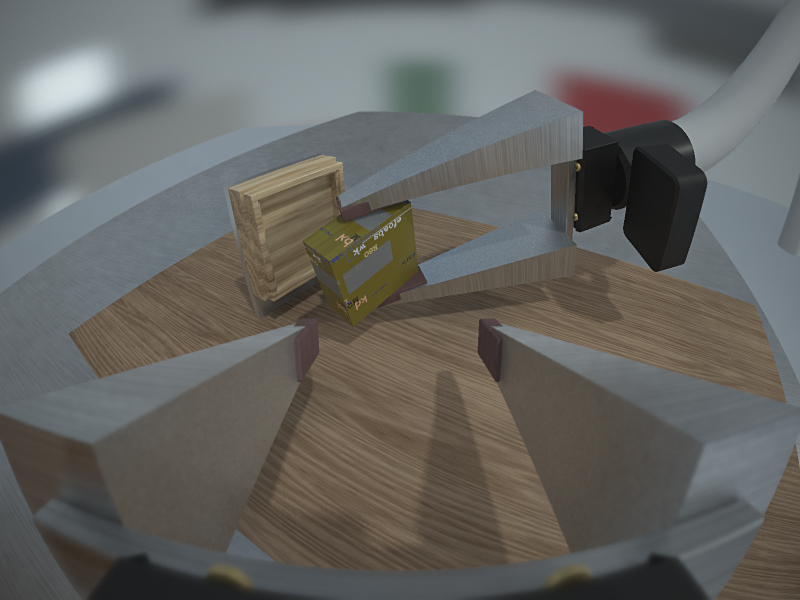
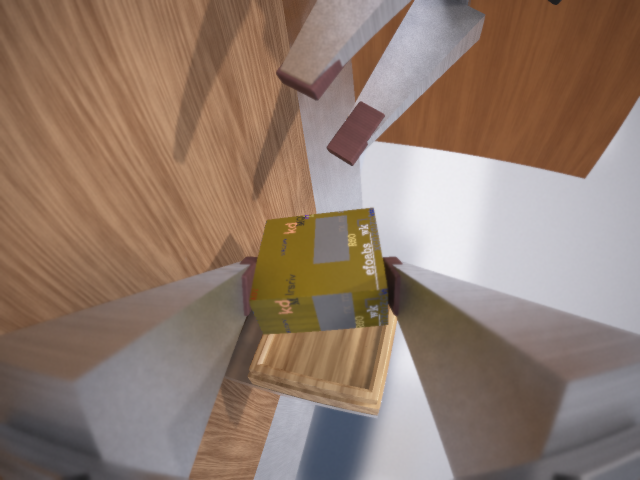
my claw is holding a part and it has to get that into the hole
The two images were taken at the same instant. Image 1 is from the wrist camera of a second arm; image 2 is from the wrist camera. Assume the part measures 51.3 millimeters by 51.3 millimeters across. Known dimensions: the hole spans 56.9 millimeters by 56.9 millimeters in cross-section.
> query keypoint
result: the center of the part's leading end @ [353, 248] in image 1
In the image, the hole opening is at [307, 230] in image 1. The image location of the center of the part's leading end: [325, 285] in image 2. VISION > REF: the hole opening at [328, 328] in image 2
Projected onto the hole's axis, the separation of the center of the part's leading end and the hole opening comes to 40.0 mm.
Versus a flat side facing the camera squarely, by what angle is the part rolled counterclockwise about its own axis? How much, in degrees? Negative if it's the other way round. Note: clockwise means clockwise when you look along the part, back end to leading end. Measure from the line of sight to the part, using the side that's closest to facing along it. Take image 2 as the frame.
-9

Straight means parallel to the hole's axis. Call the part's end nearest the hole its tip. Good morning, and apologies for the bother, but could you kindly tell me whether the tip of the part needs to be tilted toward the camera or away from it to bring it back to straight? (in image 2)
Away

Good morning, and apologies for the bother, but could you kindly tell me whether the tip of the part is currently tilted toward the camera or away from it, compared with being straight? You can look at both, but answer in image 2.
Toward

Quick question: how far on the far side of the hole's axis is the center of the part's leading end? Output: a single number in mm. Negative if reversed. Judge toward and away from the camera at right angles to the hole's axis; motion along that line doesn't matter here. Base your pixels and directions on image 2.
1.1

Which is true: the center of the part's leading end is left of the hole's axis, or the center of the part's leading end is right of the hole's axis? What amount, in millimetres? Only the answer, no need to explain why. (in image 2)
0.5 mm right

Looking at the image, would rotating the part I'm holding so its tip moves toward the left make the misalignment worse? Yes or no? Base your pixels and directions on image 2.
No

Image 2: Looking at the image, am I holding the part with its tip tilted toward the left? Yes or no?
No

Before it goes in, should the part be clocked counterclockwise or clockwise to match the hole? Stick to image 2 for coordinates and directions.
clockwise

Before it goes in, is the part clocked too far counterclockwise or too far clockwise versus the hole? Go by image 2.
counterclockwise
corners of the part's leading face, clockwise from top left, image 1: [302, 240], [381, 186], [393, 255], [328, 306]
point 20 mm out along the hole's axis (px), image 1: [330, 238]
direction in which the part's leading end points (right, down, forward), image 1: [-0.70, -0.50, 0.50]
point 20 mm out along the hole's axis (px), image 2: [326, 310]
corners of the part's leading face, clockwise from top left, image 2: [276, 253], [376, 242], [388, 324], [263, 334]
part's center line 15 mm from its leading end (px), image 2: [320, 260]
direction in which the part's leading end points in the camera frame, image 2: [0.15, 0.78, 0.61]
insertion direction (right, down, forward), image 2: [0.06, 0.68, 0.73]
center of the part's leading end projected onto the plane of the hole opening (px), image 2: [329, 326]
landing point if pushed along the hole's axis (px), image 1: [306, 230]
